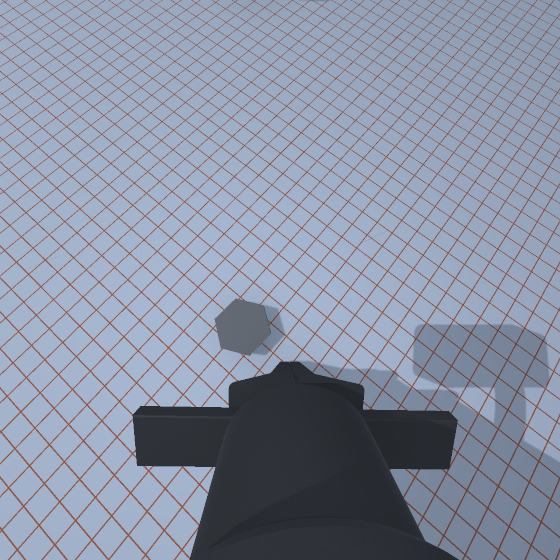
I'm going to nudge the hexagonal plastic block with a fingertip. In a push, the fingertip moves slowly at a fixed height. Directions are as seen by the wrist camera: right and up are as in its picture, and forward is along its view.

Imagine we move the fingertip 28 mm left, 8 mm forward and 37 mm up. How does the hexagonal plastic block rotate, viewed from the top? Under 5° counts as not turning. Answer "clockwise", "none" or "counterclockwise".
counterclockwise
